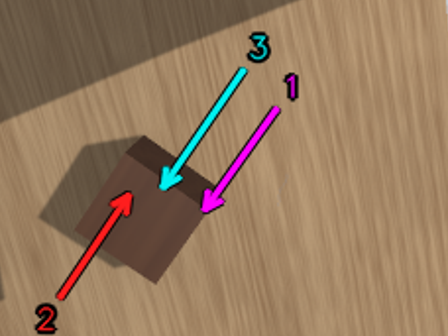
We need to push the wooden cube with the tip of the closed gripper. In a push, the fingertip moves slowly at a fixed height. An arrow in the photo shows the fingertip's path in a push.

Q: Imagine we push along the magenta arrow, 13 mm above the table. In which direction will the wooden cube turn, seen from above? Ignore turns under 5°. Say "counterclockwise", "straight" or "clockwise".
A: clockwise
